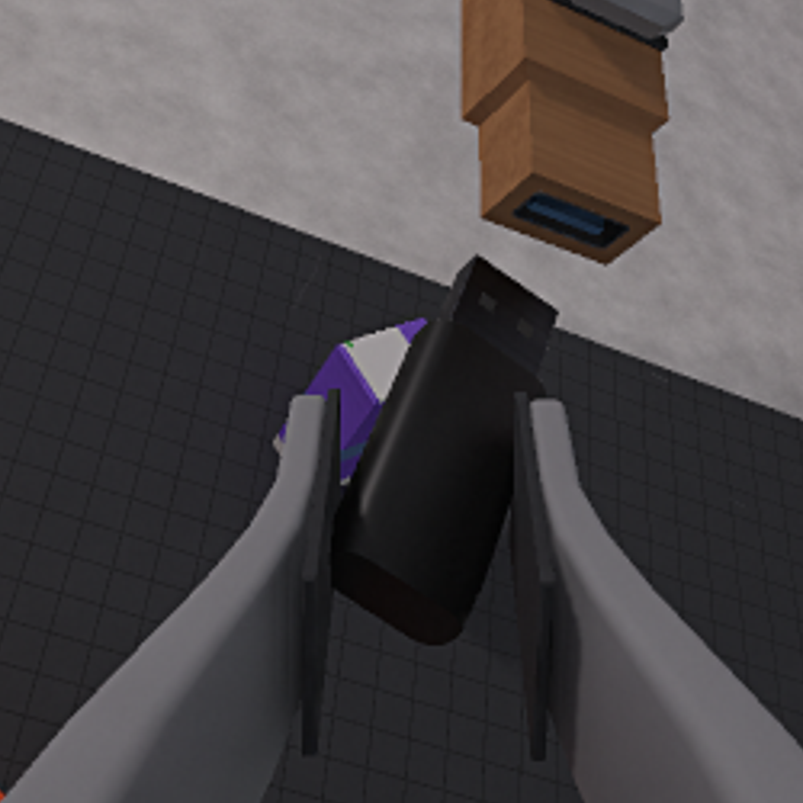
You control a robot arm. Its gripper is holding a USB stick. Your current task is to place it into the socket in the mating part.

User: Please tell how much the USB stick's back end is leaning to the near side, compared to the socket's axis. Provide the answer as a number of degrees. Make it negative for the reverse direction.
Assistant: 13
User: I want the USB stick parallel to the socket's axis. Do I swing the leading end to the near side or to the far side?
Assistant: Near side
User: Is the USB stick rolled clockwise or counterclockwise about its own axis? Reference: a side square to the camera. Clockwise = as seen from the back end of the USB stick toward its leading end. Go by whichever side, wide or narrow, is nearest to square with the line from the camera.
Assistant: Clockwise
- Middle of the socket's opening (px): (571, 220)
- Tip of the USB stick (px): (508, 290)
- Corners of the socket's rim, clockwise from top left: (513, 214), (538, 192), (628, 227), (602, 248)
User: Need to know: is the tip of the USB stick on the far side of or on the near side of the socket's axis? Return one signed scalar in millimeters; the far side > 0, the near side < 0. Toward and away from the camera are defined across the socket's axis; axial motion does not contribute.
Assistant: 10
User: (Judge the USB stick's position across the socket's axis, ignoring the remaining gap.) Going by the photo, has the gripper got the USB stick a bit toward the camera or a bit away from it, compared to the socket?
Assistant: A bit away from the camera, 10 mm.
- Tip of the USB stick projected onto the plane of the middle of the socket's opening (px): (508, 274)
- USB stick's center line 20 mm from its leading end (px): (459, 418)
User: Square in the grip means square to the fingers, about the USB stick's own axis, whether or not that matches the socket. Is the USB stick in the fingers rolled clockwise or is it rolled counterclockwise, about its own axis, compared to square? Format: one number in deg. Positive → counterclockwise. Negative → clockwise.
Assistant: -31
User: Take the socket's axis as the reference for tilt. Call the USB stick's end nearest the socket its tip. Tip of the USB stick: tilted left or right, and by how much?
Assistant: Right by 16°
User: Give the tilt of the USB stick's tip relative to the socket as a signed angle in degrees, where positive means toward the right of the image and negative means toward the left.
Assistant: +16°
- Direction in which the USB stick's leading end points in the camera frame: [0.30, -0.61, 0.73]
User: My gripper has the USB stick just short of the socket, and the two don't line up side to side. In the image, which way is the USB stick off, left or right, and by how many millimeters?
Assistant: Left, 7 mm
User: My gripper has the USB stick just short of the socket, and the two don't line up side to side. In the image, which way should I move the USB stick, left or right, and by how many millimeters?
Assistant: Right, 7 mm
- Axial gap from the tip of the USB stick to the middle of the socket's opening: 2 mm
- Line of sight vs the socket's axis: 55°
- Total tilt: 21°
